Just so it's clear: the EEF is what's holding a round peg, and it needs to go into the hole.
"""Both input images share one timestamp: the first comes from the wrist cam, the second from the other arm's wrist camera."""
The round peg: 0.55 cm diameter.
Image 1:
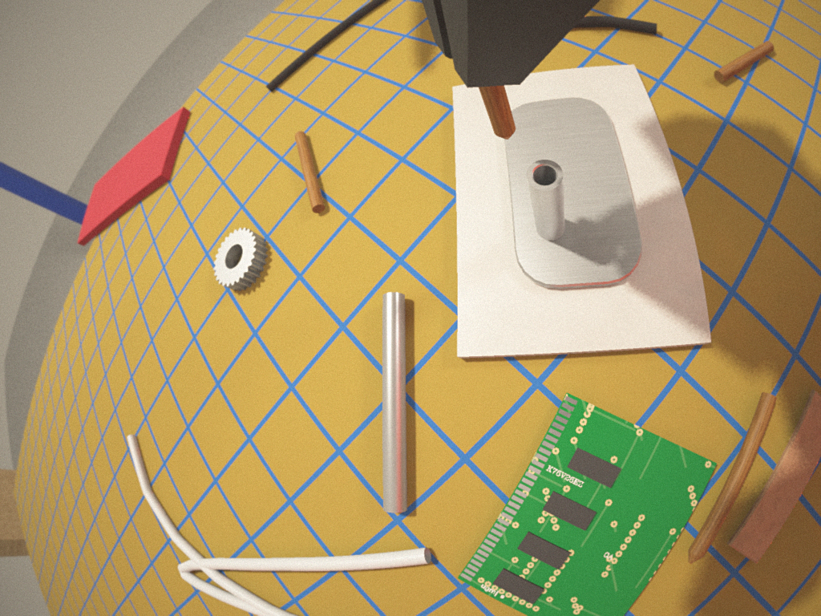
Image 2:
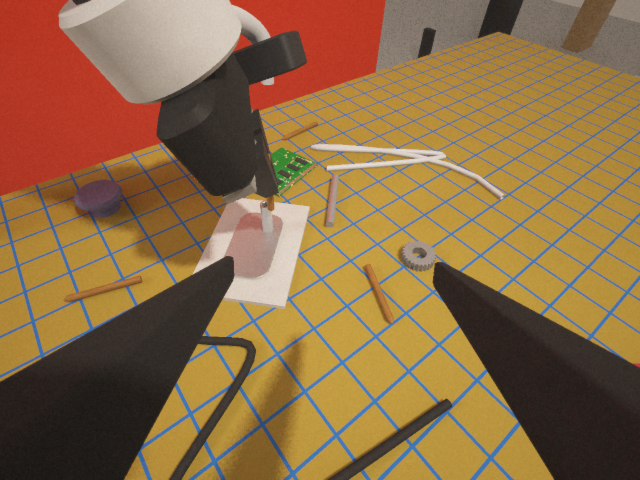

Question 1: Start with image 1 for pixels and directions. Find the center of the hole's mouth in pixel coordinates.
(544, 174)
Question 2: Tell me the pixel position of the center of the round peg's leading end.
(507, 138)
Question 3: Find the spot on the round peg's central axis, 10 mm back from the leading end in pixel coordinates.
(498, 110)
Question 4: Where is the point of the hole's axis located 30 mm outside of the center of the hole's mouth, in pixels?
(530, 83)
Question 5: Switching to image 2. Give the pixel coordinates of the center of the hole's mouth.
(265, 204)
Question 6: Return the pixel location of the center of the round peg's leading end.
(271, 211)
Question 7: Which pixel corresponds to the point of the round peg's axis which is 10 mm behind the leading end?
(270, 202)
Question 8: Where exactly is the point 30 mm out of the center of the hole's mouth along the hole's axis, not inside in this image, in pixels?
(261, 174)
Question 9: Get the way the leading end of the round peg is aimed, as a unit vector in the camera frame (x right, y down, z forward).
[-0.03, 0.64, 0.77]
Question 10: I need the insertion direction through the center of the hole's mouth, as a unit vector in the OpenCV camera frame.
[-0.03, 0.68, 0.74]
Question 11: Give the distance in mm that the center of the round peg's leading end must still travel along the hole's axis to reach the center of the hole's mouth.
3 mm
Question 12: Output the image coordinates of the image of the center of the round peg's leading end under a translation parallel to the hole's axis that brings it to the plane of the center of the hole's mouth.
(271, 214)
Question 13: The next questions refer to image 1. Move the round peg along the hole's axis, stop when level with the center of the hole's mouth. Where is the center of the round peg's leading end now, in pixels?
(509, 145)
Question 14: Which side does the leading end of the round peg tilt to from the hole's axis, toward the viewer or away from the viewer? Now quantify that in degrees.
3° toward
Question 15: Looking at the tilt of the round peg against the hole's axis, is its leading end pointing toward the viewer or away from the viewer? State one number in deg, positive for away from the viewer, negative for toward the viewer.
-3
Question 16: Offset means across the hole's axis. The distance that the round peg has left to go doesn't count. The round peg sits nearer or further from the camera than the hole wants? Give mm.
Further, 11 mm.
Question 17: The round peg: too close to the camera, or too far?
Too far
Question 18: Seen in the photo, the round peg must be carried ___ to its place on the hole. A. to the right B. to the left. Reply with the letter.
A
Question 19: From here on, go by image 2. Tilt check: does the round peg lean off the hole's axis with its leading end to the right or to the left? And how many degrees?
0°
